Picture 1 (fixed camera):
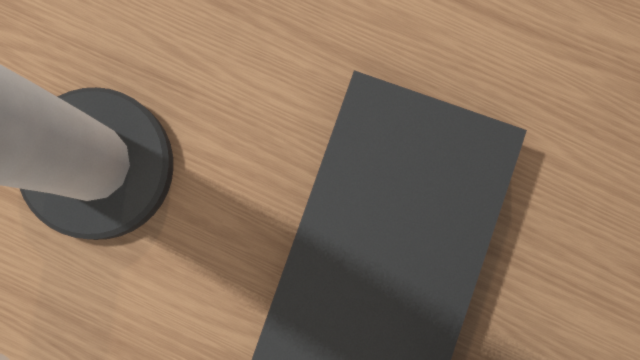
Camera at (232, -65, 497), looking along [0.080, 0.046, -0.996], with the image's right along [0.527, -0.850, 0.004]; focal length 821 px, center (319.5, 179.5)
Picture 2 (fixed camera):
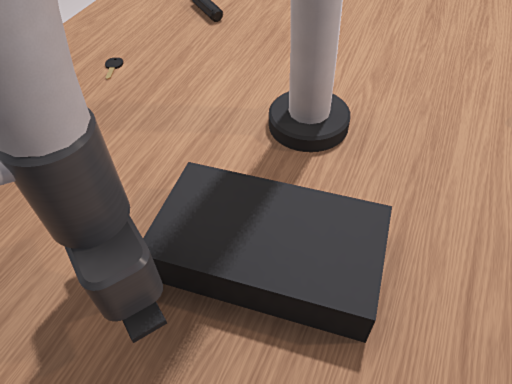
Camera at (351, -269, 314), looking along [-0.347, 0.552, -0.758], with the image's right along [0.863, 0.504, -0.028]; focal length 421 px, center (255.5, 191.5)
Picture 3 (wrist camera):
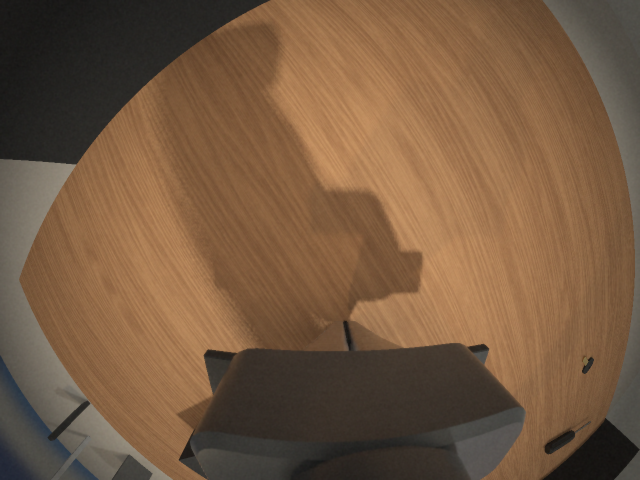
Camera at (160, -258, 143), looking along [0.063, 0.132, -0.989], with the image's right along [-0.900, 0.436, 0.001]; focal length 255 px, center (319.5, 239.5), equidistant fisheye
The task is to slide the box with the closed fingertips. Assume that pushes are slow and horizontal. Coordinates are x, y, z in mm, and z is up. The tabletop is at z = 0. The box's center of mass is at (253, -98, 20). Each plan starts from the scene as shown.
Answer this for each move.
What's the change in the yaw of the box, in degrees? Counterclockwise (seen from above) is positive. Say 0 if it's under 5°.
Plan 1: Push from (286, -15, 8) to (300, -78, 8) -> -27
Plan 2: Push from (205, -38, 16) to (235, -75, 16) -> 0
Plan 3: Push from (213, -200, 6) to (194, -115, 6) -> -28
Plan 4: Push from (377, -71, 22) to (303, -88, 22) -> 0
